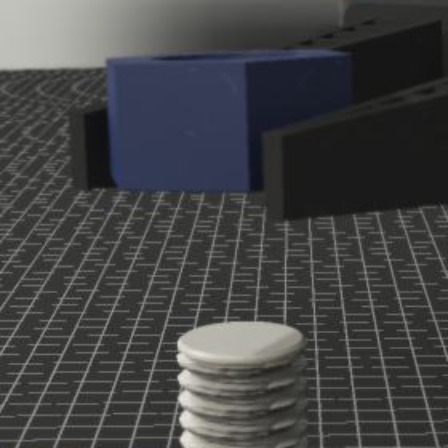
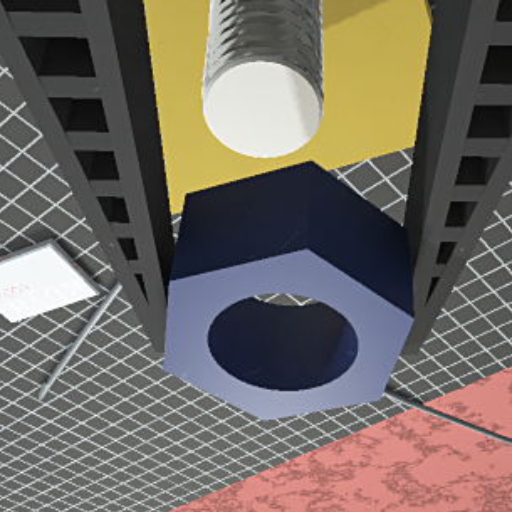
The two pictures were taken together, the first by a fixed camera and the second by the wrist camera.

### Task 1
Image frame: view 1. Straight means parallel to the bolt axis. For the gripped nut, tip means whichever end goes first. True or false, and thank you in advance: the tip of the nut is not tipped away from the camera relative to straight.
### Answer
True
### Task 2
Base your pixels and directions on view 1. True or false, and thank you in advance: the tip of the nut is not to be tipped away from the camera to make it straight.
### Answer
False
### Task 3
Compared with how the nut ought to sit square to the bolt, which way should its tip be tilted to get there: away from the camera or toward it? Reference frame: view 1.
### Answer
Away from the camera
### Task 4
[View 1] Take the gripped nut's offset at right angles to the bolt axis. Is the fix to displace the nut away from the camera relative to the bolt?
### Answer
Yes
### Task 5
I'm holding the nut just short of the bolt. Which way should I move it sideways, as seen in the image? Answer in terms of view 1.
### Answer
Right.
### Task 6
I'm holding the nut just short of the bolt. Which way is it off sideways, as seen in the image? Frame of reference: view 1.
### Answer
Left.
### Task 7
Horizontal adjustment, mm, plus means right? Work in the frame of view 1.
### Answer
1.3 mm
